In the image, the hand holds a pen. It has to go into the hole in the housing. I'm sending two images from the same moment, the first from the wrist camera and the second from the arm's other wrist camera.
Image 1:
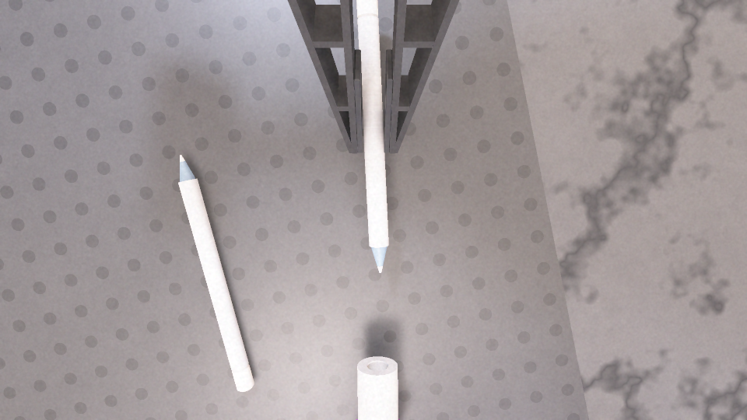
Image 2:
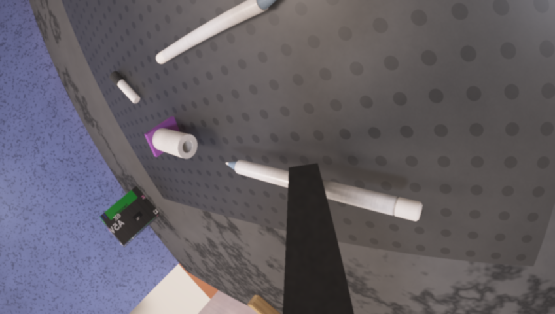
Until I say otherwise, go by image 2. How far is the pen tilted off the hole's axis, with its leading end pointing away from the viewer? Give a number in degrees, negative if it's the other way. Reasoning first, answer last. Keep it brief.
If it were straight, the pen would be seen about 46° from end-on
It's seen about 44° from end-on
Its rear end leans 46 - 44 = 2° toward the viewer, so its leading end points away from the viewer
So: 2

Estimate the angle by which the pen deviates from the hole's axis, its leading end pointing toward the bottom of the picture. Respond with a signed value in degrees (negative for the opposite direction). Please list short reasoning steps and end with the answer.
Leading end at (226, 163)
50 mm back along its center line: (290, 180)
If it were straight, that would be at (291, 182)
The difference has a component of 1.7 px toward the top of the picture
At about 1.87 px/mm, that's 1.7 / 1.87 = 0.9 mm
Its rear end leans asin(0.9 / 50) = 1° that way, so its leading end points toward the bottom of the picture
So: 1

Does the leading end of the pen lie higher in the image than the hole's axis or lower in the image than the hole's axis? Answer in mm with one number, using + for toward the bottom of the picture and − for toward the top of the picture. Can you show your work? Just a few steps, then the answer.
Leading end at (226, 163), hole at (187, 146)
Gap along the axis ≈ 44.7 mm
Pushed straight in, it lands at (185, 150)
Its miss has a component of 4.6 px toward the bottom of the picture
Scale that way ≈ 1.33 px/mm
Offset = 4.6 / 1.33 = 3.5 mm
So: 3.5
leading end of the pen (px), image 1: (380, 272)
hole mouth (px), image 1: (377, 365)
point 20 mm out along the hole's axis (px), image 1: (377, 323)
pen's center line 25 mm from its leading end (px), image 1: (377, 216)
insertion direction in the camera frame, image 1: [0.01, 0.99, 0.12]
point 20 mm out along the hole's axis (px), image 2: (204, 151)
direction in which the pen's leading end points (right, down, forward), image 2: [-0.79, -0.17, 0.59]
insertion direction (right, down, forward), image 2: [-0.81, -0.19, 0.56]
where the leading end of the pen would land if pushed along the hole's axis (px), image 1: (381, 368)

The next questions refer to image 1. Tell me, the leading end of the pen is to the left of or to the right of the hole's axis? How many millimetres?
1.6 mm right

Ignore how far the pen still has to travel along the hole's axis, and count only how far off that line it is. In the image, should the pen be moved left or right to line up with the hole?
Left

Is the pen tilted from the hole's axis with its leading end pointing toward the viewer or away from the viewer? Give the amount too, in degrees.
1° away
